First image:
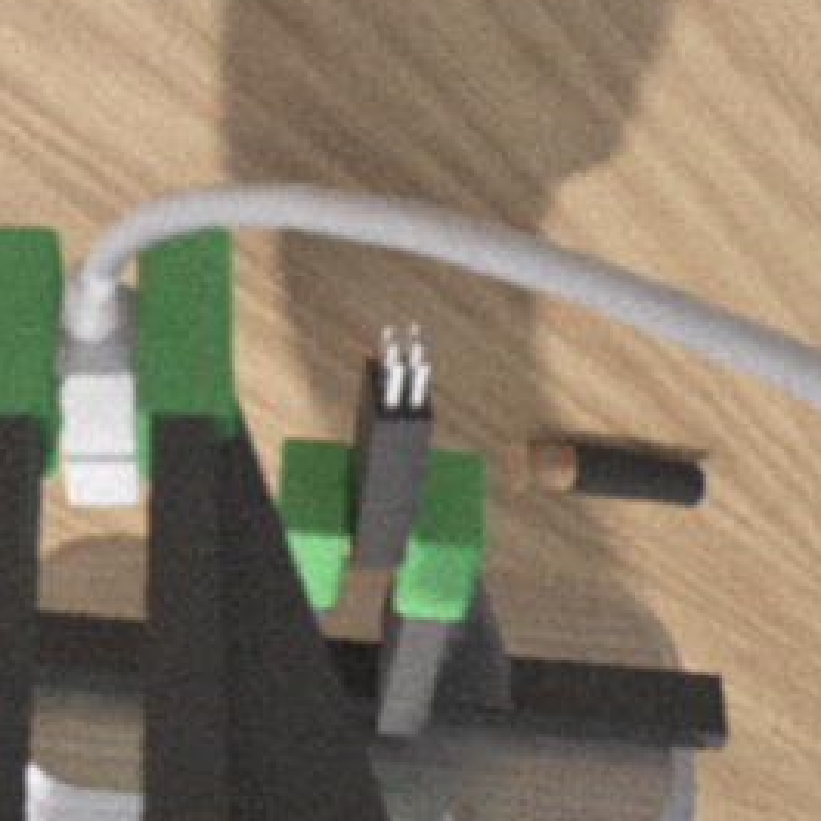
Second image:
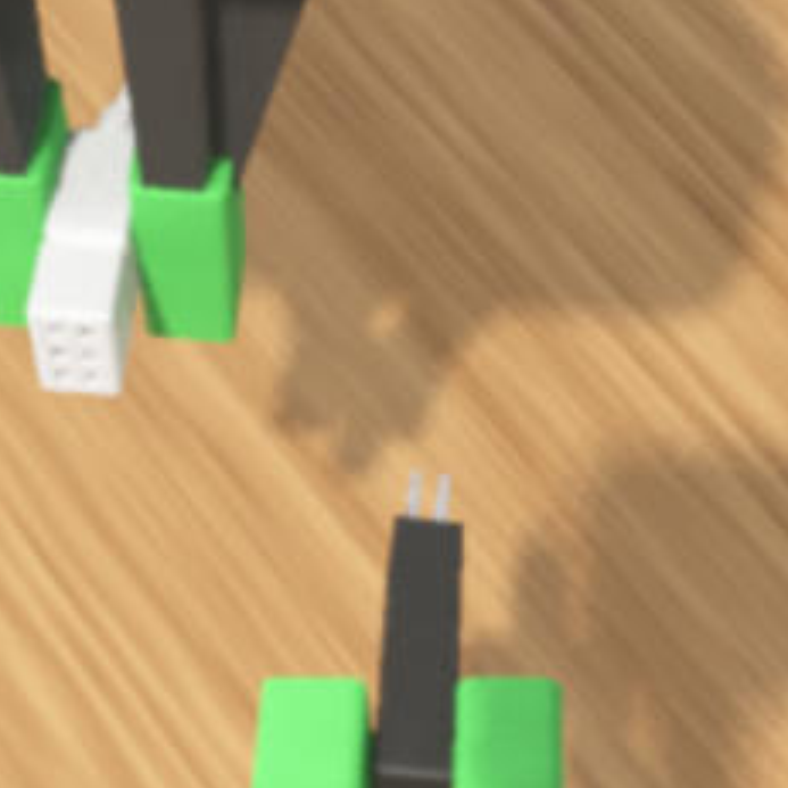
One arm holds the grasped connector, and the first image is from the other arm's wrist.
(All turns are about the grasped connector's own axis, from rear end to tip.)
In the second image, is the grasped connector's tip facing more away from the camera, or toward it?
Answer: Away
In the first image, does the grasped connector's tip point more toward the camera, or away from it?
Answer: Toward
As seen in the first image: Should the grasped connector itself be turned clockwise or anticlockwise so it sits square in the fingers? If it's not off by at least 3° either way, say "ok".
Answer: Clockwise
